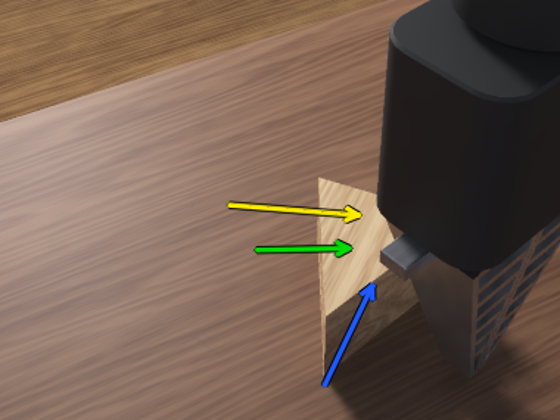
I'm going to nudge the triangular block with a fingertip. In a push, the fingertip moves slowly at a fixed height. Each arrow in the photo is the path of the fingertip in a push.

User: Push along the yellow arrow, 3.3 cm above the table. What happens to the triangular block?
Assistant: It slides, and turns clockwise by about 30° (seen from above).
